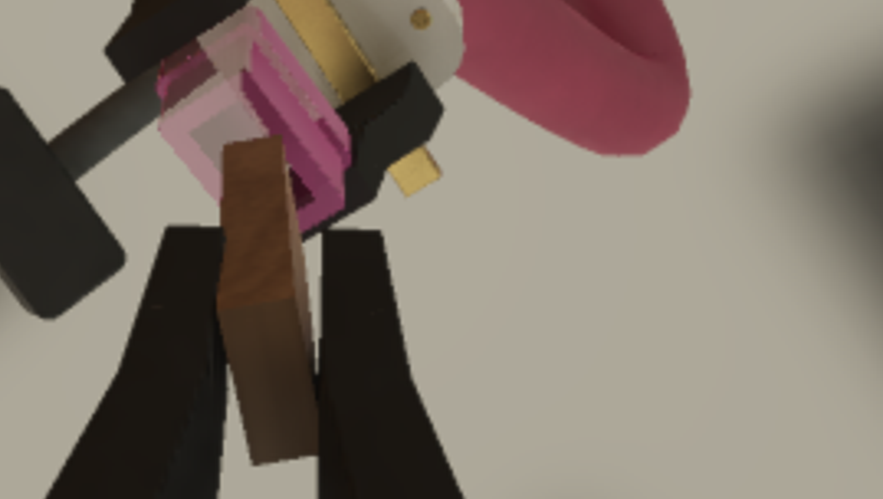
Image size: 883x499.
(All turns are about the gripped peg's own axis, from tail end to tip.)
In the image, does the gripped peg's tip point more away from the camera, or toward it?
away
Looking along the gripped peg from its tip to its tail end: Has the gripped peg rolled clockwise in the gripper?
yes
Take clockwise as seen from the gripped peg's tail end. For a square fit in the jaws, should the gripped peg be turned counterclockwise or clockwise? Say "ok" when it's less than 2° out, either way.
clockwise
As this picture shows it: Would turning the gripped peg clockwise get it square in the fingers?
yes
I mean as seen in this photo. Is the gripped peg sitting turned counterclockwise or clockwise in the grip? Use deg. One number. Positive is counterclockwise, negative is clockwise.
+10.9
